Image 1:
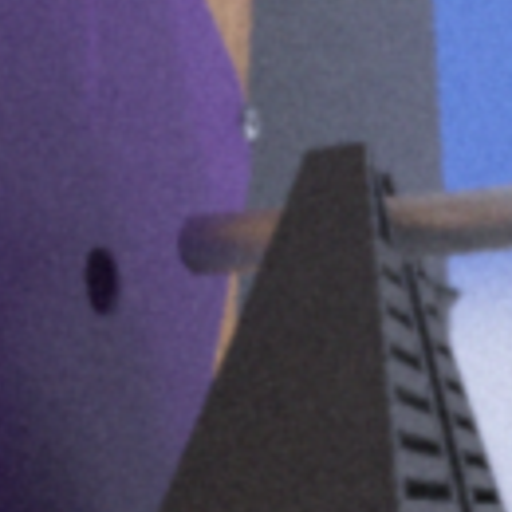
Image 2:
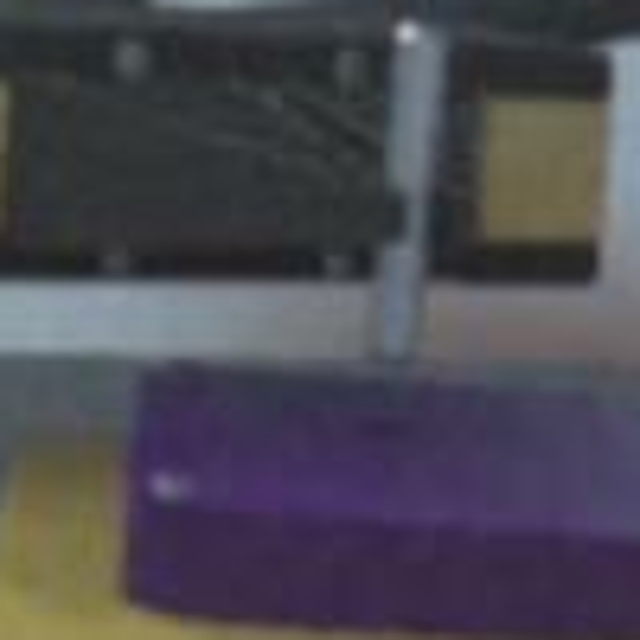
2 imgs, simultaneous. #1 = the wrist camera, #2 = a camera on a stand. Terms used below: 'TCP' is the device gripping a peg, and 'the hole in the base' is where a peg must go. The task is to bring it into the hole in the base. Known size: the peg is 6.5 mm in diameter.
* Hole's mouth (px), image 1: x=103, y=281
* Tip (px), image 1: x=186, y=245
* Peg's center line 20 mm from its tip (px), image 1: x=372, y=231
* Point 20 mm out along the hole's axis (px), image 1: x=285, y=268
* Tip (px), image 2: x=392, y=360
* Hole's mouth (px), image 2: x=379, y=428
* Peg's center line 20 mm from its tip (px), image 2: x=407, y=198
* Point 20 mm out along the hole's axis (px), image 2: x=391, y=267
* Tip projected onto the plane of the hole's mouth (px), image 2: x=386, y=434
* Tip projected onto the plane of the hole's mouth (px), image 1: x=108, y=250
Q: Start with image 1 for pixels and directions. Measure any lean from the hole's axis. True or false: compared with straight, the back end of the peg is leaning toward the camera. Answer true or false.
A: true
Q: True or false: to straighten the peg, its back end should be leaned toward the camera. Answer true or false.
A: false
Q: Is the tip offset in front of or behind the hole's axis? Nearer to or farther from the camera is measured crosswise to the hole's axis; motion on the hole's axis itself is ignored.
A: Behind
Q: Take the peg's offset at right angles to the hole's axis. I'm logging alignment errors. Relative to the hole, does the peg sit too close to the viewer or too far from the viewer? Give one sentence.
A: It sits too far from the viewer.
